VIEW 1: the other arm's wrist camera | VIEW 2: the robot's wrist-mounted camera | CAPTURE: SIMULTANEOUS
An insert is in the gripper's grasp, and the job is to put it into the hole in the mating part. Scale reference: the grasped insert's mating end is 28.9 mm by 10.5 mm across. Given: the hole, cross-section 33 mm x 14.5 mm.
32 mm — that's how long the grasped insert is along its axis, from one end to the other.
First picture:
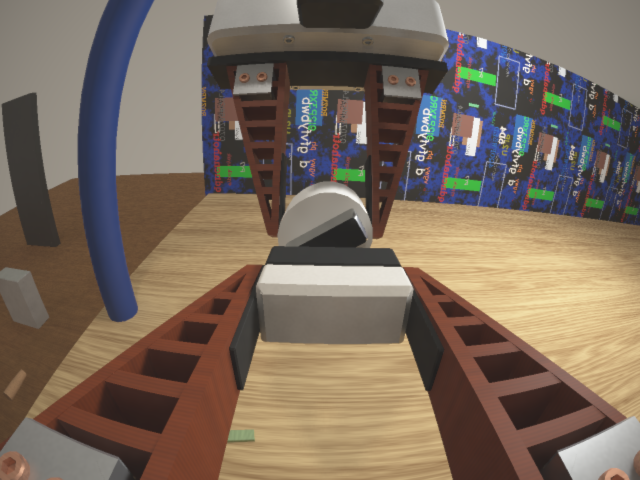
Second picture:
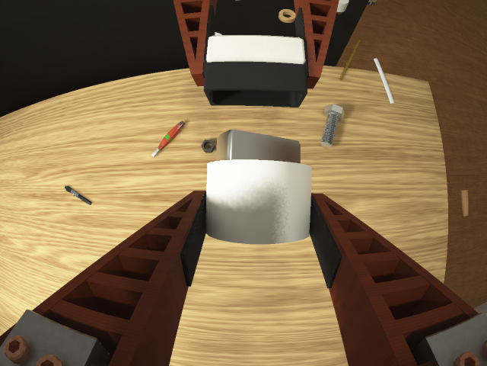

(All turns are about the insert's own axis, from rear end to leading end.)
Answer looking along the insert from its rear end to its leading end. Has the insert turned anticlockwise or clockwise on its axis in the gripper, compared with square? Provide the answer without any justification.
Clockwise
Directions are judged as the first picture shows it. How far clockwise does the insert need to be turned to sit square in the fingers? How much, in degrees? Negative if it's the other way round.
30.8
